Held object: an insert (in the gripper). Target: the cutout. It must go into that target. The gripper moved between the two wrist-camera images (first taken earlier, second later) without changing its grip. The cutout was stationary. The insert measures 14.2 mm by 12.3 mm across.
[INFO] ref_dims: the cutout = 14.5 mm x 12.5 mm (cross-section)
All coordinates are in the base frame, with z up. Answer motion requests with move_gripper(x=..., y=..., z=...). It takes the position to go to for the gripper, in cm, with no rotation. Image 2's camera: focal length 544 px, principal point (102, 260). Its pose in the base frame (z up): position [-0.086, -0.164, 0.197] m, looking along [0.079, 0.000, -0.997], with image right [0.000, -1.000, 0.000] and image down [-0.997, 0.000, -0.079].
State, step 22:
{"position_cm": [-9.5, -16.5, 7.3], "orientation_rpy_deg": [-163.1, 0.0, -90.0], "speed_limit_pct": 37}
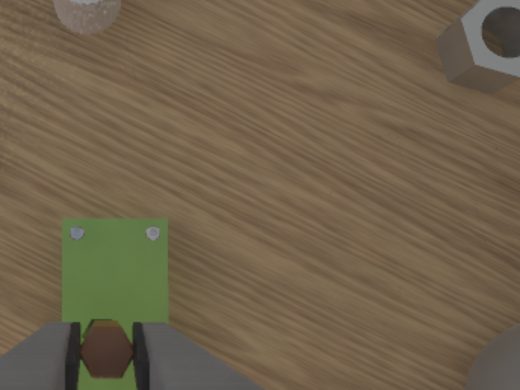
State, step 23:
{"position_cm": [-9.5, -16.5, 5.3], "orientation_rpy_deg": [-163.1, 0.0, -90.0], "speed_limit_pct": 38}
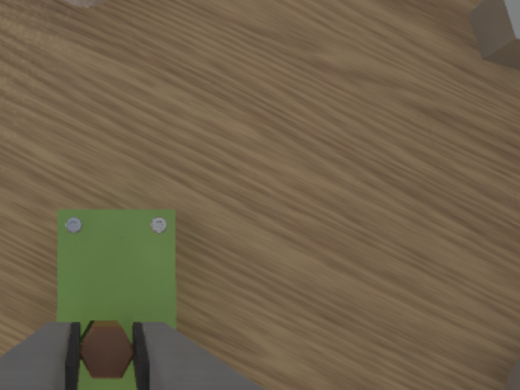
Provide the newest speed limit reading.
38%

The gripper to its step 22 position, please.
move_gripper(x=-9.5, y=-16.5, z=7.3)

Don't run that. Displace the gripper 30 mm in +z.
move_gripper(x=-9.5, y=-16.5, z=8.3)
